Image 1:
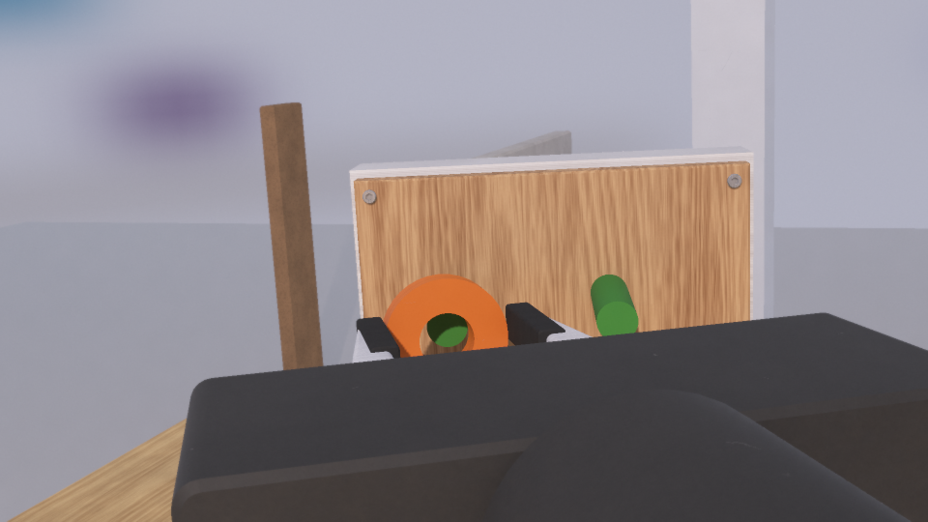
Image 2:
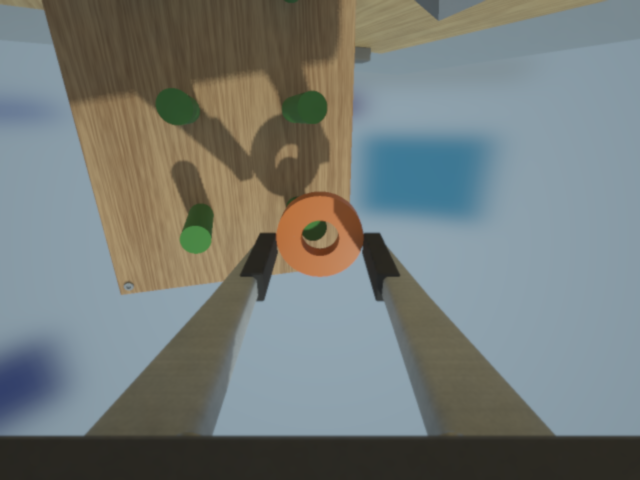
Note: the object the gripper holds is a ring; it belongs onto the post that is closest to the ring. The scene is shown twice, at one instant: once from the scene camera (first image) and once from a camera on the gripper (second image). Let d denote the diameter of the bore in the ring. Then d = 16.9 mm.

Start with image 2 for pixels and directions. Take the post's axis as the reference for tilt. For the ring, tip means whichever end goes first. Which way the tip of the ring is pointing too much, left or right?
It points too much to the right.
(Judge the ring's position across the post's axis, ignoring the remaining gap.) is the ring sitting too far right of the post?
yes
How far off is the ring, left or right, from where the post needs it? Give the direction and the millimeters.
1.1 mm right
